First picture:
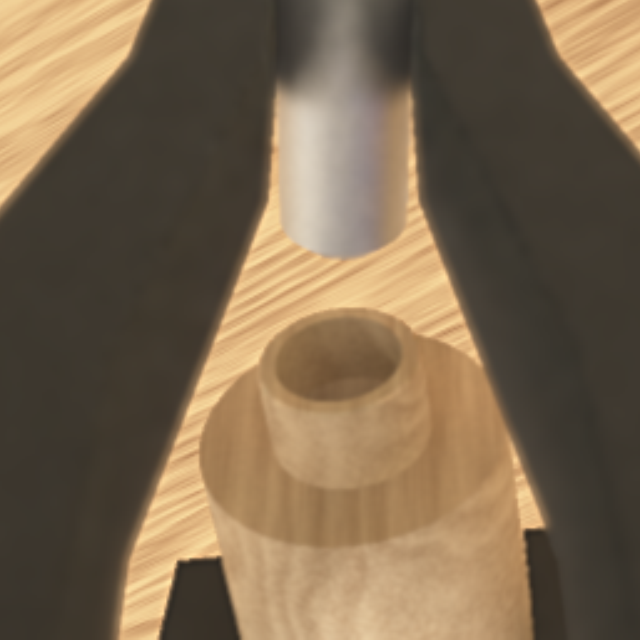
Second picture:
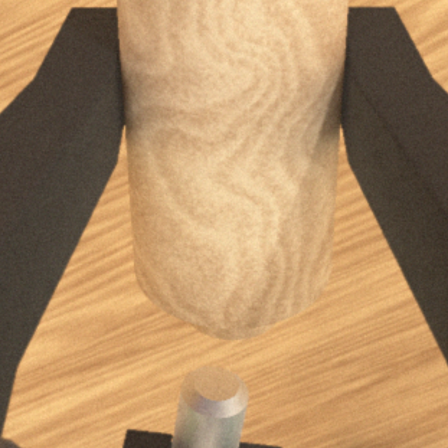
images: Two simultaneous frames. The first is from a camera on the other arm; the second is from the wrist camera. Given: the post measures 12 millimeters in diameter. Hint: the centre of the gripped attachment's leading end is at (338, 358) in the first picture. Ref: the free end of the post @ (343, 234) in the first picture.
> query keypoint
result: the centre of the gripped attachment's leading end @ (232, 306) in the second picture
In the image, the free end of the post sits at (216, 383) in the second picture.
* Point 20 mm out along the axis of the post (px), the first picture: (343, 394)
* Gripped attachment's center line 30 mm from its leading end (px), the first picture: (377, 569)
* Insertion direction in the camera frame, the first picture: [0.00, -0.86, -0.50]
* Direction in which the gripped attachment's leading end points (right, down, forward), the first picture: [-0.14, -0.86, -0.50]
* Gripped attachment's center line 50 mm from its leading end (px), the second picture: (232, 38)
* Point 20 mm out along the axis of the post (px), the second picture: (232, 296)
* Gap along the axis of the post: 16.5 mm
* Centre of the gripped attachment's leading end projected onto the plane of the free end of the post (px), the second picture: (219, 377)
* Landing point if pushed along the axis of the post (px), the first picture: (338, 225)
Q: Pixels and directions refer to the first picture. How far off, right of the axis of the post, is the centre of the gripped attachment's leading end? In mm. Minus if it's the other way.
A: -0.5
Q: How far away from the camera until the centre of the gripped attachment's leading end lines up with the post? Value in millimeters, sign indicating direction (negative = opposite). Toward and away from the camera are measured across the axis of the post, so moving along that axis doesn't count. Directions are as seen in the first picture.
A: -1.5
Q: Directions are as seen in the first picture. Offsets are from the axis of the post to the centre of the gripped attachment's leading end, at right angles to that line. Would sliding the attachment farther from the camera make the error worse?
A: Yes
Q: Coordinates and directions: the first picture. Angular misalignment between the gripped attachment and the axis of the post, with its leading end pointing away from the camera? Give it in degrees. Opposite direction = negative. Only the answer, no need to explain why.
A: 0
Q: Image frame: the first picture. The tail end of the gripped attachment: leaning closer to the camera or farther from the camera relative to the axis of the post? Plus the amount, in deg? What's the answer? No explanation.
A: 0 deg
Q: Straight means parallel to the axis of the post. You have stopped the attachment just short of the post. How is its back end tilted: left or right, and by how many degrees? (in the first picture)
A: Right, 8°
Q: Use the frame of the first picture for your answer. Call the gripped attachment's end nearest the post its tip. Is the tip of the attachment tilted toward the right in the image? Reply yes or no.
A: no
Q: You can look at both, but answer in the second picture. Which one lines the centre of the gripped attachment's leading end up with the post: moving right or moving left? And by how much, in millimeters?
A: Left, 0.4 mm
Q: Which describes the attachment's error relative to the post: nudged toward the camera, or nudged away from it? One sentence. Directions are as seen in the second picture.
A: It's nudged away from the camera.
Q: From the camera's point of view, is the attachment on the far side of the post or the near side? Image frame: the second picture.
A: The far side
